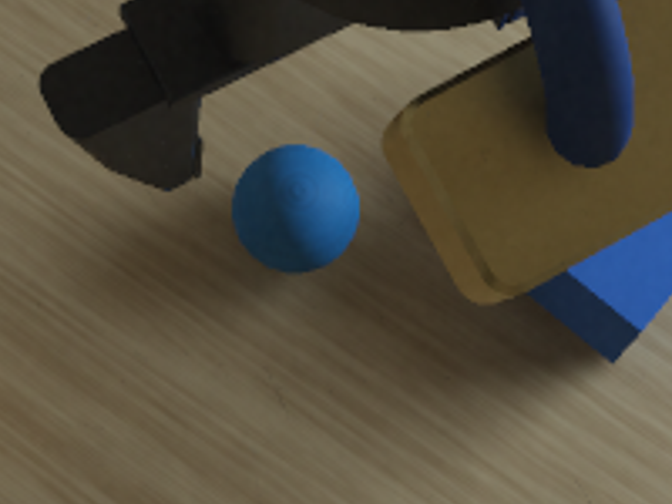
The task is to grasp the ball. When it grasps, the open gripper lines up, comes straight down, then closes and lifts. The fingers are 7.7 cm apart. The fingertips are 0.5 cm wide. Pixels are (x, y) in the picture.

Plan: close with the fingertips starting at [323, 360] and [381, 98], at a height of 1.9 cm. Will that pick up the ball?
No.
